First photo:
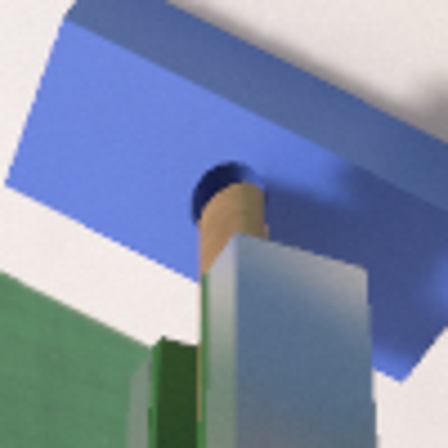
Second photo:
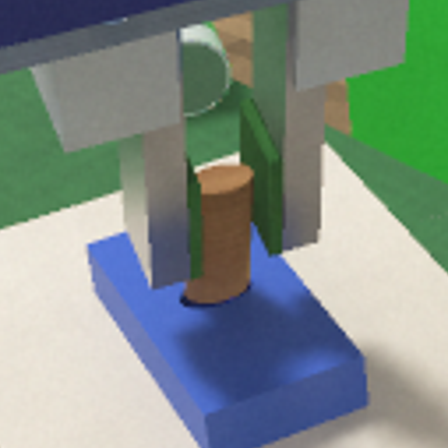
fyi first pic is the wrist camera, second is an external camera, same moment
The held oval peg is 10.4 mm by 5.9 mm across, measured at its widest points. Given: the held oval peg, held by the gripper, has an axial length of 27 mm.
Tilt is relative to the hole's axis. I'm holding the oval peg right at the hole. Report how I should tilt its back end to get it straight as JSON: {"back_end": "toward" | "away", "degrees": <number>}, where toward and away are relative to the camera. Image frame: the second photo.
{"back_end": "away", "degrees": 17.6}
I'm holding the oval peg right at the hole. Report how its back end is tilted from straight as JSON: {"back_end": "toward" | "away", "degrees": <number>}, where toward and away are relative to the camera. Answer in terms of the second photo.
{"back_end": "toward", "degrees": 17.6}
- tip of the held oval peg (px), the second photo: (217, 287)
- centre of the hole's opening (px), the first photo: (227, 203)
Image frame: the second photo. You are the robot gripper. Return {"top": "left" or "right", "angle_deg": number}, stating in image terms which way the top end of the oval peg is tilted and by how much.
{"top": "right", "angle_deg": 5.9}
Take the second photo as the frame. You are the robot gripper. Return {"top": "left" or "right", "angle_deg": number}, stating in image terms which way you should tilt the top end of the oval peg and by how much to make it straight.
{"top": "left", "angle_deg": 5.9}
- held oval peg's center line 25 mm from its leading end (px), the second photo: (220, 187)
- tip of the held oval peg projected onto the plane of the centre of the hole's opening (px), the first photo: (234, 206)
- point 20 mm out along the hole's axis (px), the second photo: (200, 186)
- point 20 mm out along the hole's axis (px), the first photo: (165, 335)
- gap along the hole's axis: 1 mm
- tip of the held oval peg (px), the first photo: (231, 212)
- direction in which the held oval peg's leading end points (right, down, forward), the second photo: [-0.12, 0.62, 0.77]
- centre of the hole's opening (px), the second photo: (215, 290)
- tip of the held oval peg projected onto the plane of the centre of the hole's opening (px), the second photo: (218, 292)
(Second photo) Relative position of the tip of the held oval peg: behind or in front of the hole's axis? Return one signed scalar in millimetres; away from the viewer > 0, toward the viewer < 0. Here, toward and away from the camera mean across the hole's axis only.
-1
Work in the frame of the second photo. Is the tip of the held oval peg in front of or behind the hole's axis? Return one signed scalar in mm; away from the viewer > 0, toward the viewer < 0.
-1
